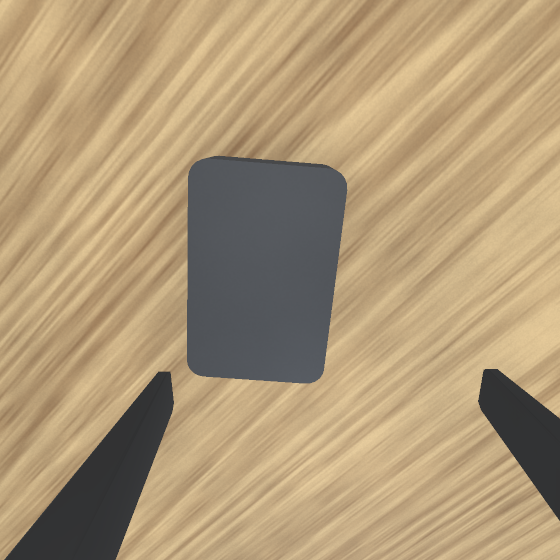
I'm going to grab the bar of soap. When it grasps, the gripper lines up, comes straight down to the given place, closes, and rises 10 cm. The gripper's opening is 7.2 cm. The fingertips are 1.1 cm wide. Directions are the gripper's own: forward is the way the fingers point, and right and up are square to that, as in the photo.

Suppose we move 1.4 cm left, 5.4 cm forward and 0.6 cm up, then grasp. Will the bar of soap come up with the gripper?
Yes
